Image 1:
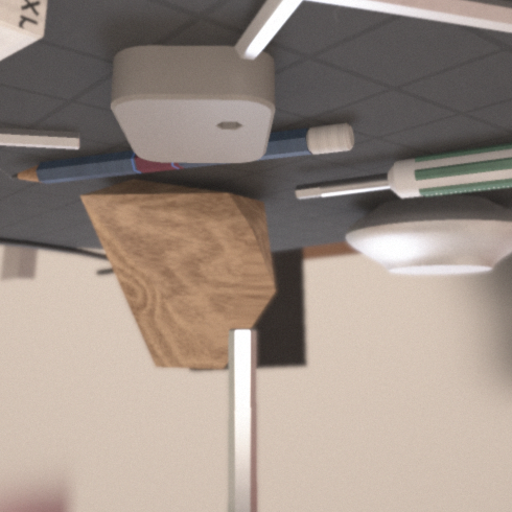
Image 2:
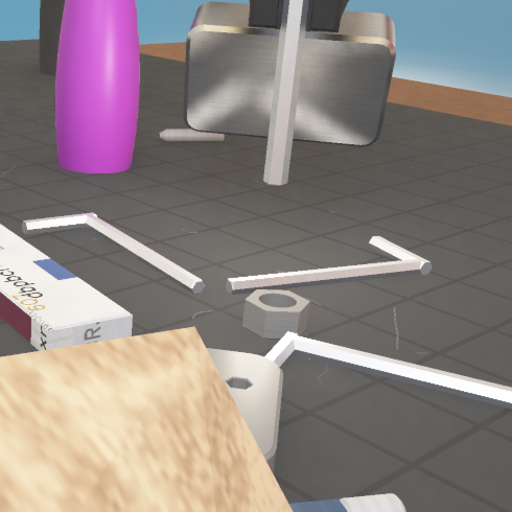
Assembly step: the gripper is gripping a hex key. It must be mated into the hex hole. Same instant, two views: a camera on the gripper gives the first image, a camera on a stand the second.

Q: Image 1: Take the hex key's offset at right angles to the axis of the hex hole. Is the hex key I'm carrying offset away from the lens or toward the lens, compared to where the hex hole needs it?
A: It's offset toward the lens.

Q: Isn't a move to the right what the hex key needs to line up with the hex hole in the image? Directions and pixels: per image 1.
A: No
